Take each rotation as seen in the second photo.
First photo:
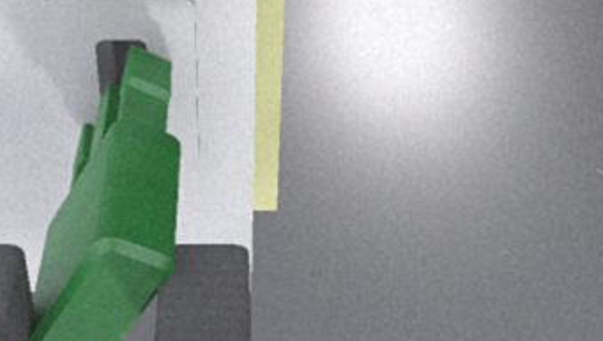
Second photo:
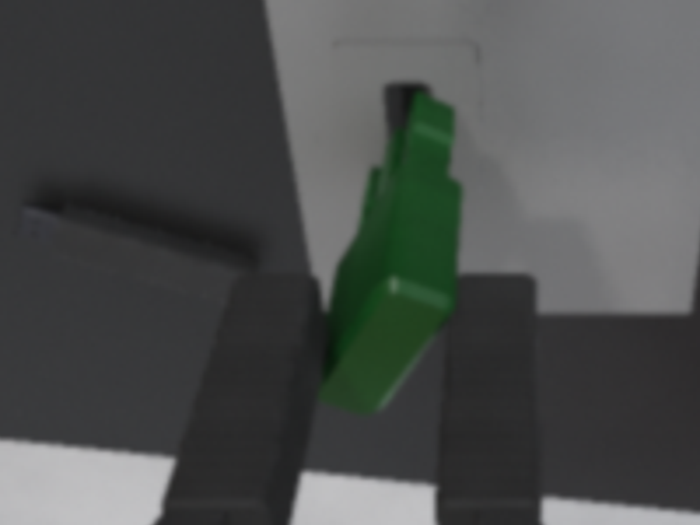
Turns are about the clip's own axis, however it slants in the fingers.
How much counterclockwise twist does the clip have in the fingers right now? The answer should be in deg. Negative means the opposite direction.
-28.6
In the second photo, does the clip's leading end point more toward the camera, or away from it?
away
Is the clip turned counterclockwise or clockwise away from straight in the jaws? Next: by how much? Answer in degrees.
clockwise, 28.6°
